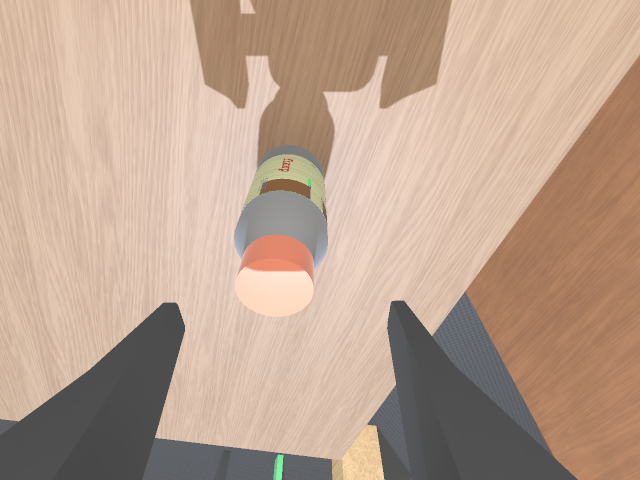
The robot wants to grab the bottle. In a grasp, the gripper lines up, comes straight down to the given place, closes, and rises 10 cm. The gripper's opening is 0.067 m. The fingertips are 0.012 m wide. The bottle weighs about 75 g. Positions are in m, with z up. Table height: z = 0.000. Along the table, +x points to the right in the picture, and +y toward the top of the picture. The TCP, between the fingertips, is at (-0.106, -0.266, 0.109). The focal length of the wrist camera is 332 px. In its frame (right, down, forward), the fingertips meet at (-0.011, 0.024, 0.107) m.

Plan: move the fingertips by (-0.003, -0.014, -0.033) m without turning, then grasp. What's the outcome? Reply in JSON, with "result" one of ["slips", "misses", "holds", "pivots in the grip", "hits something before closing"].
{"result": "holds"}

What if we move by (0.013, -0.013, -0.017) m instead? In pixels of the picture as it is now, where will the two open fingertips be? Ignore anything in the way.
(237, 304) and (410, 303)

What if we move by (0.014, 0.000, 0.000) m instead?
(225, 314) and (432, 312)

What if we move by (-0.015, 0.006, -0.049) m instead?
(179, 221) and (334, 220)

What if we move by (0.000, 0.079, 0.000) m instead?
(80, 18) and (438, 19)

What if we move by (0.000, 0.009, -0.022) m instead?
(195, 251) and (381, 249)

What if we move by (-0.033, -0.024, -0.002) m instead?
(107, 358) and (290, 356)

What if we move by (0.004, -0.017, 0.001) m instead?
(203, 350) and (395, 348)
